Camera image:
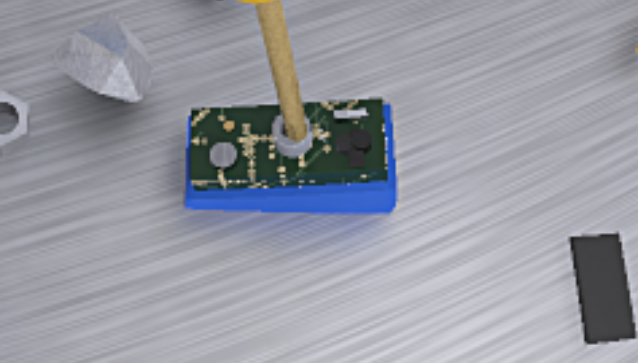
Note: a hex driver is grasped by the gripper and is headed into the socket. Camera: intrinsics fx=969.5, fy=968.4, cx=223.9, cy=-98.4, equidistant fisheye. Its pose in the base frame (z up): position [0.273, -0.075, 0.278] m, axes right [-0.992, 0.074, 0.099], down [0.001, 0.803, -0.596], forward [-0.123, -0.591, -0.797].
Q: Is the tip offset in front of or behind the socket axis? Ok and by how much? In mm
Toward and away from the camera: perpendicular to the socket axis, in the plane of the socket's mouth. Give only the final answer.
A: In front, 3.2 mm
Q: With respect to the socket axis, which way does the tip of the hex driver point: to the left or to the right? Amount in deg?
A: Right, 1°
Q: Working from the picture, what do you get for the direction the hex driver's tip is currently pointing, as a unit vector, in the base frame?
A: [-0.25, 0.11, -0.96]
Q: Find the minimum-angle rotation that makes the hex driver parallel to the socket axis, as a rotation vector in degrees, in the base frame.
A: [-5, -1, 1]
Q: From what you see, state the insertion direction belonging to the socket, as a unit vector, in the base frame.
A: [-0.23, 0.02, -0.97]
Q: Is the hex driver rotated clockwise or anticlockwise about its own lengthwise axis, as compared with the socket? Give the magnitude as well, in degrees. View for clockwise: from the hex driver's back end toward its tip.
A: Unclear from this view: probably between 7° clockwise and 26° anticlockwise. A closer look or another angle would help.
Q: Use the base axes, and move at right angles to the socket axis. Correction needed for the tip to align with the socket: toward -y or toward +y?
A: -y
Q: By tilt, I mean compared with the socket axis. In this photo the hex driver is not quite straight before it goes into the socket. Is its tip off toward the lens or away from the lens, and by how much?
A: Toward the lens, 5°
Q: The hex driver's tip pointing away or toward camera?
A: toward
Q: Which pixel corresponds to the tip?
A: [297, 133]
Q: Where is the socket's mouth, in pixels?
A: [291, 128]
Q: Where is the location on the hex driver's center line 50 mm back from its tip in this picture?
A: [274, 31]
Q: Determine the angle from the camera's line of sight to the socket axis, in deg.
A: 24°
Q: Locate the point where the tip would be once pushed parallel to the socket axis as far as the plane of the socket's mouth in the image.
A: [298, 137]
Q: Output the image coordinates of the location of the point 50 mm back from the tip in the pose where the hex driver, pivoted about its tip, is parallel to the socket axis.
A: [281, 46]
